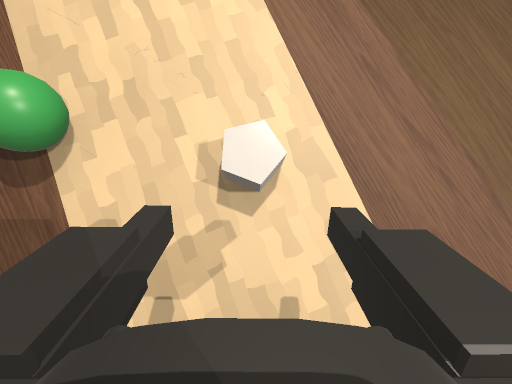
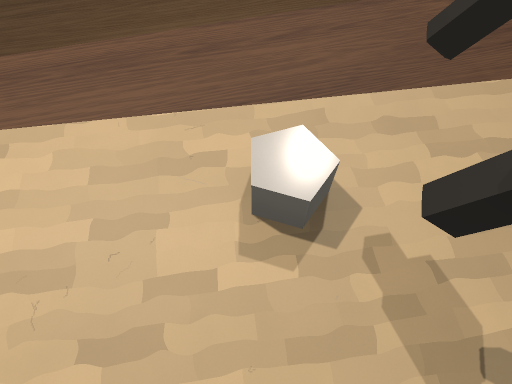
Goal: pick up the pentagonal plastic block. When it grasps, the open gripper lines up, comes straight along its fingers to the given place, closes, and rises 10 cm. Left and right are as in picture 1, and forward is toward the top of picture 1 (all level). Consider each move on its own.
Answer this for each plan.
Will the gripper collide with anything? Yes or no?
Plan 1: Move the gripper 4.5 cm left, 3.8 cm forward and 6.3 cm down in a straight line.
Yes
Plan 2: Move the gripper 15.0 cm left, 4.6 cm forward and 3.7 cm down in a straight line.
No
